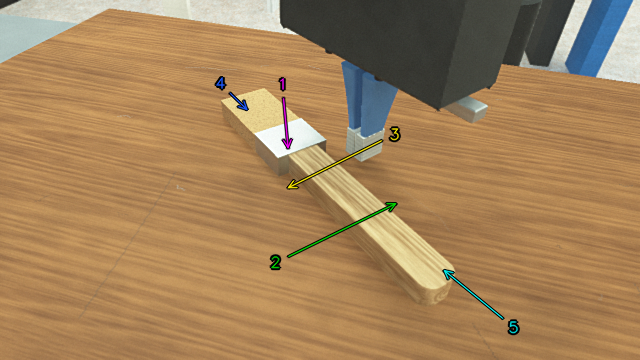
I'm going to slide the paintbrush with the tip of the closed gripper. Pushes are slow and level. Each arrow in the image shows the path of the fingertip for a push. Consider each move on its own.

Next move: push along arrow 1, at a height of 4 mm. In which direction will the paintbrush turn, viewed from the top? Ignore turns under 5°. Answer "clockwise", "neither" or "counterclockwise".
counterclockwise

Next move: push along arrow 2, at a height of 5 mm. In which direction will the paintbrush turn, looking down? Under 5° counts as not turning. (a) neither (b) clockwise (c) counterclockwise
c
